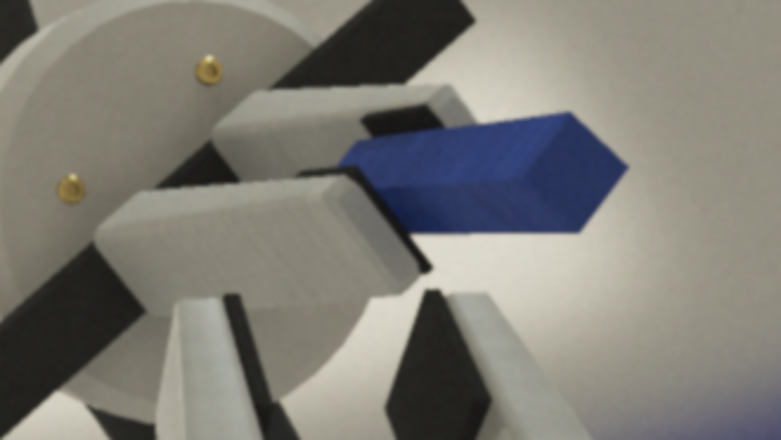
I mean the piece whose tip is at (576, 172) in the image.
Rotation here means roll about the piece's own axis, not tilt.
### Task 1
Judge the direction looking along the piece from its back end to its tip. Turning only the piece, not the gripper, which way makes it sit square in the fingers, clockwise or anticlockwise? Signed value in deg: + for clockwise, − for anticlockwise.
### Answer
-11
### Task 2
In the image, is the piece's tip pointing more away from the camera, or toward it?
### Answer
toward
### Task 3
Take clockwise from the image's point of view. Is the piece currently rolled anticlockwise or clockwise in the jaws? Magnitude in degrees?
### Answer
11° anticlockwise
